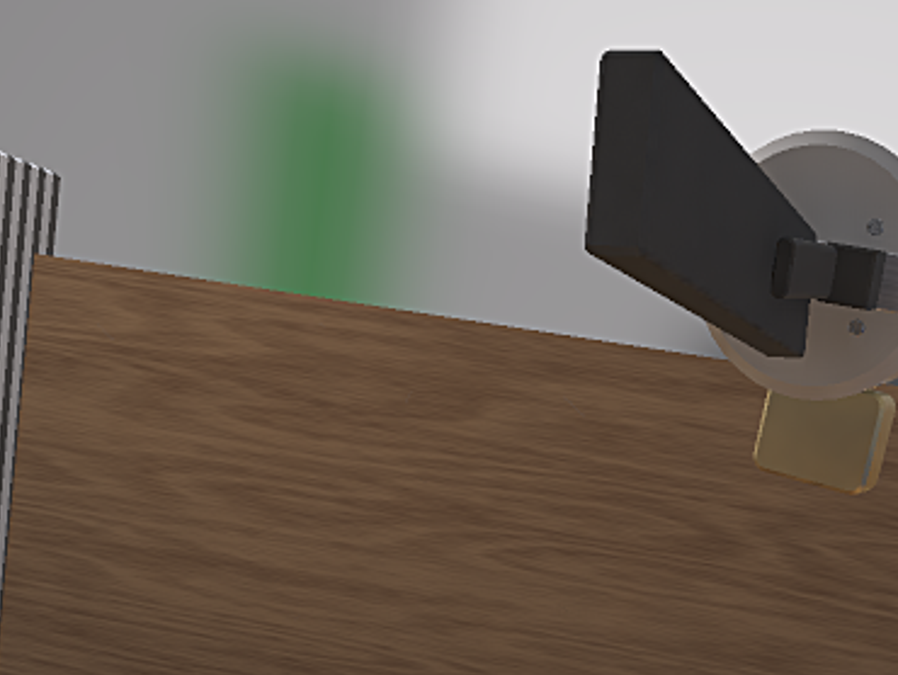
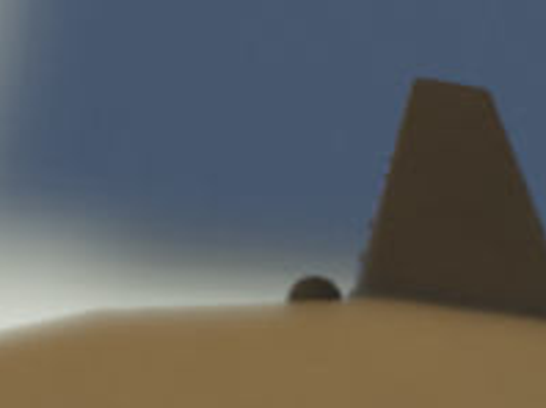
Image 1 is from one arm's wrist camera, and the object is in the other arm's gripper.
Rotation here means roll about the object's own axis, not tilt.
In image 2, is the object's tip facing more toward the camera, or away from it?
Away

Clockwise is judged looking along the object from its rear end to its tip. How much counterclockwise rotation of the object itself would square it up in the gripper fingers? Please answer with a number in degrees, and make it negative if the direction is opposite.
+7
